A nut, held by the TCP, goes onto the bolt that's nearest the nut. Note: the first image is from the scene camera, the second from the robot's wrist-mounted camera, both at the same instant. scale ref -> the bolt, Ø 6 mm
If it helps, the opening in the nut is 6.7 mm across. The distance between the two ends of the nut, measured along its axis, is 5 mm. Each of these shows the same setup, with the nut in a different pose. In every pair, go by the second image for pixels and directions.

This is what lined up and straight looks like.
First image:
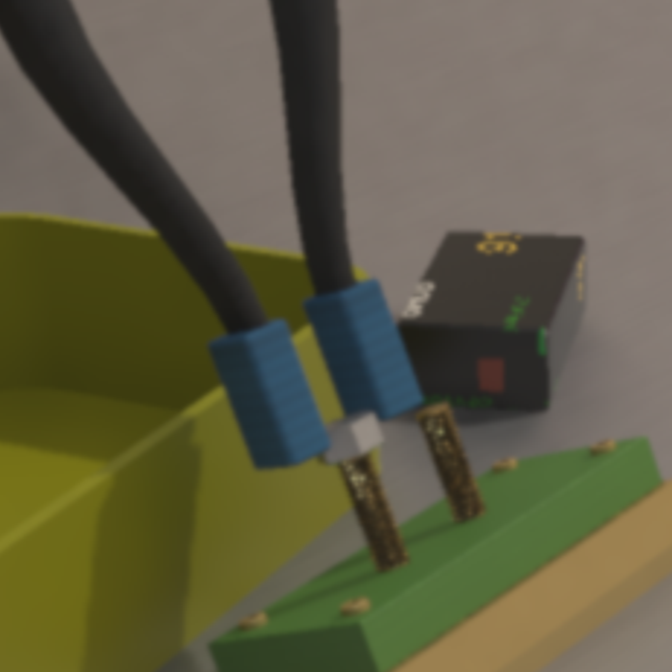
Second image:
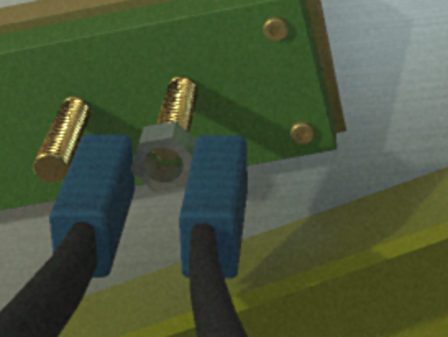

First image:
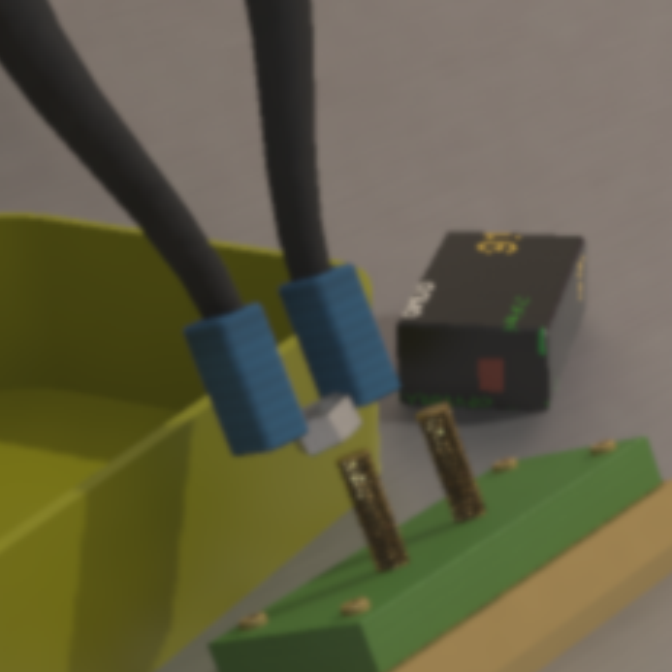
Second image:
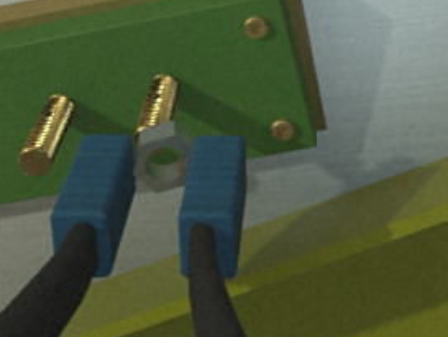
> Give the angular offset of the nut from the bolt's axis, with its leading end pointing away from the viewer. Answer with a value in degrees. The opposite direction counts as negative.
4

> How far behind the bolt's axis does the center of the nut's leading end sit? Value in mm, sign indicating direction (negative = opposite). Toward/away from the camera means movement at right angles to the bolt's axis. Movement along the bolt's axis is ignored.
-2.1
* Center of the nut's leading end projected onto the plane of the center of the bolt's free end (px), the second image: (168, 135)
